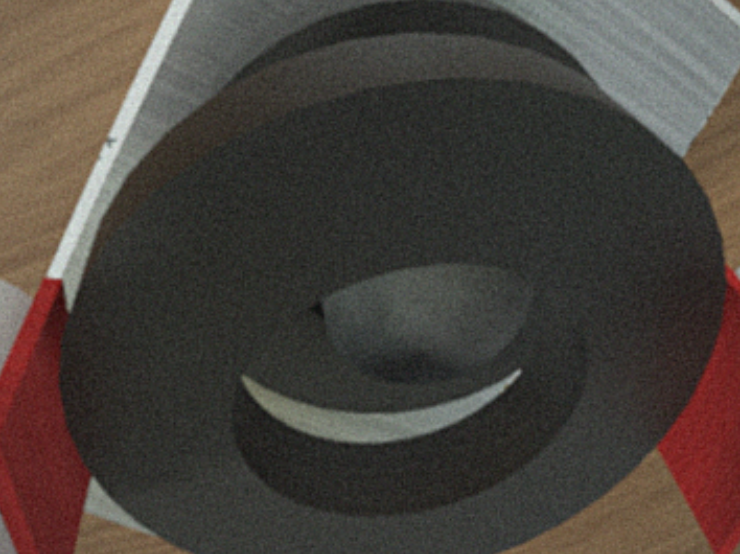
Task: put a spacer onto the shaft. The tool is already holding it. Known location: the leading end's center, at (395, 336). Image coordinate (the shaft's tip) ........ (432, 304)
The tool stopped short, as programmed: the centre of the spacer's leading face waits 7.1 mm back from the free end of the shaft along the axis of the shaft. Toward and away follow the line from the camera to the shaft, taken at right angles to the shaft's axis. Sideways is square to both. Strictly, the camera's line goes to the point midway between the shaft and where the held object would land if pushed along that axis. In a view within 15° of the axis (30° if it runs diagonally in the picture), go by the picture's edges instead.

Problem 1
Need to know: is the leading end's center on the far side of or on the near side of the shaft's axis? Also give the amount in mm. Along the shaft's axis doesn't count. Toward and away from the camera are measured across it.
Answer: 3.3 mm to the near side
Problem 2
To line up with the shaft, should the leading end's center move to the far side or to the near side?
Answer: Far side
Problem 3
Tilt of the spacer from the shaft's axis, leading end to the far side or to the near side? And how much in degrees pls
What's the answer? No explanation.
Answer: 3° to the near side
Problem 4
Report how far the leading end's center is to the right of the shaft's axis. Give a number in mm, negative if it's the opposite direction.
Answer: -4.4
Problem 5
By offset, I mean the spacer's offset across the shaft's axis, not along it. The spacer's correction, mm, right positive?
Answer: 4.4 mm
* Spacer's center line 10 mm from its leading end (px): (417, 413)
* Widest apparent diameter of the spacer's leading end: 601 px
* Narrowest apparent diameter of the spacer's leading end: 465 px
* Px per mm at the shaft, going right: 9.5
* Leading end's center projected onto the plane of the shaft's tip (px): (384, 294)
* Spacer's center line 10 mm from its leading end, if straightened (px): (414, 410)
